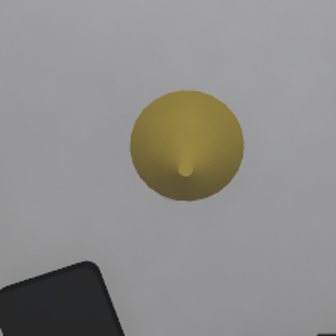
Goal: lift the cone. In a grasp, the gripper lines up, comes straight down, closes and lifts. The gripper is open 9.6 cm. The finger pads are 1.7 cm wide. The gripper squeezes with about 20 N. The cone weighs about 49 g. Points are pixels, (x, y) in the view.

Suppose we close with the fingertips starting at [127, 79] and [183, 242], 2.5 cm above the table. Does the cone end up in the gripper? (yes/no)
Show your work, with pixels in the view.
Way in: clear.
The fingers overlap it by 1.1 cm from their tips.
They meet a corner or a slope.
That's too steep for friction to hold.
Answer: no
